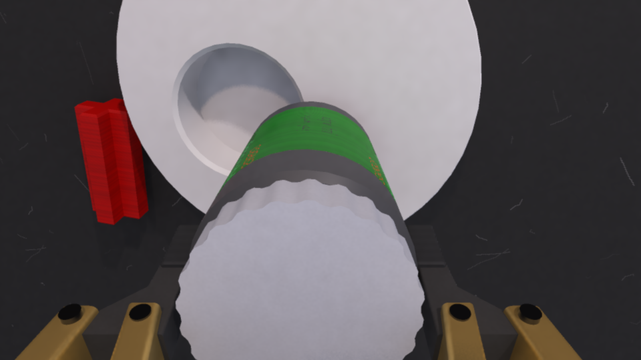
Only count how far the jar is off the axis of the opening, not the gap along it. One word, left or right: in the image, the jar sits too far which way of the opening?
right
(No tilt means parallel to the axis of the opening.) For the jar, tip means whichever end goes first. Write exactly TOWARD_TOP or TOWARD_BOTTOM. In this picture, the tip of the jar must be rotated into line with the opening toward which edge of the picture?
TOWARD_TOP
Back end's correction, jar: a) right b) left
b
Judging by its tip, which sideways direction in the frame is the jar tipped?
Left
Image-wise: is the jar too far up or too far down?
Too far down
